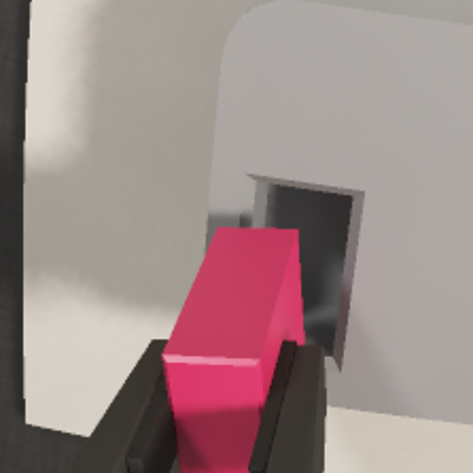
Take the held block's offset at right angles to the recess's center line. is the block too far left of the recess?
yes

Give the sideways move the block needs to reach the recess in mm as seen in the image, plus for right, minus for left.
+3.7 mm

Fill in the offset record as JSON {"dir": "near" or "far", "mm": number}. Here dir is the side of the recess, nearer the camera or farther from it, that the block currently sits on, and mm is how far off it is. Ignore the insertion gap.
{"dir": "far", "mm": 2.8}

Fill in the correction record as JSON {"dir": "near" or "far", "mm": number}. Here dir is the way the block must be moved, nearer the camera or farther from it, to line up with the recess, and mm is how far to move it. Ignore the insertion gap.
{"dir": "near", "mm": 2.8}

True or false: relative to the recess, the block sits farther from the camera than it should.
True

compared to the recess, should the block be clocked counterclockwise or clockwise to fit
clockwise

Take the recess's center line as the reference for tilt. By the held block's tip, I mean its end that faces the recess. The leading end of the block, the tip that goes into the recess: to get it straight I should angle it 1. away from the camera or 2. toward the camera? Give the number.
1

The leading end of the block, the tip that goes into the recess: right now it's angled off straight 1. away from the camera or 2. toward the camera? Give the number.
2
